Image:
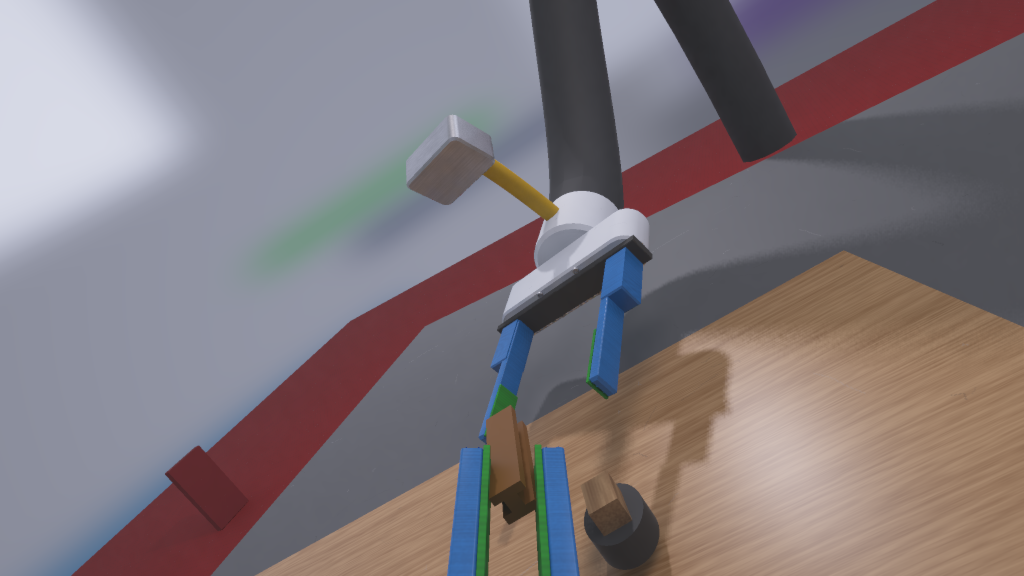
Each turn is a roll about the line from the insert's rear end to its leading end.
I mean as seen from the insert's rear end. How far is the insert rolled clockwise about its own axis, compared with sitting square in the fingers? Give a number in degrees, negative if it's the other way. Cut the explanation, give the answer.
-32
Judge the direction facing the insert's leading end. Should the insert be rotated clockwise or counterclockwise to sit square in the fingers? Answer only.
Counterclockwise
